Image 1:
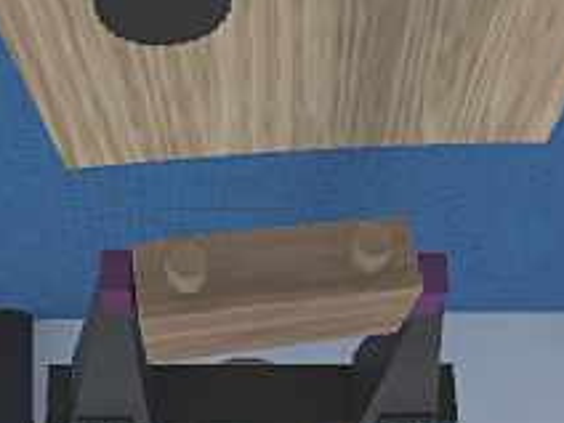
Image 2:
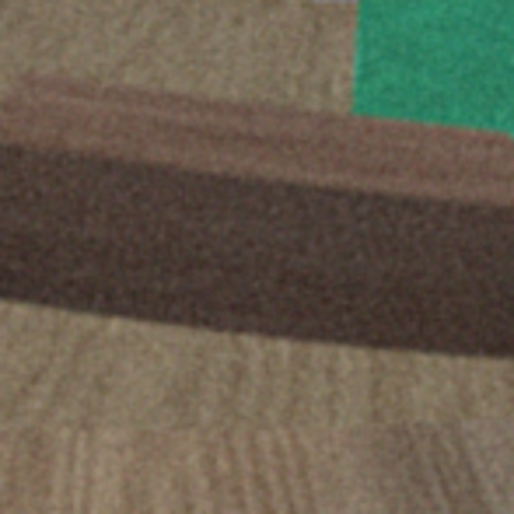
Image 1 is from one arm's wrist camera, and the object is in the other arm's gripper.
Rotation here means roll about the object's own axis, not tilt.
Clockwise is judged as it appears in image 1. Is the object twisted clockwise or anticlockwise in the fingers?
anticlockwise

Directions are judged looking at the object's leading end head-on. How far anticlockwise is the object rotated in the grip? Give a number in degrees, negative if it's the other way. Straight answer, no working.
8

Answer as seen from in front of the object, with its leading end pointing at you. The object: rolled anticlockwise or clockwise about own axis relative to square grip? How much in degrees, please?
anticlockwise, 8°

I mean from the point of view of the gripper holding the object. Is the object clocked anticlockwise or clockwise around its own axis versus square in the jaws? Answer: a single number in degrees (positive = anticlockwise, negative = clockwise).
-8
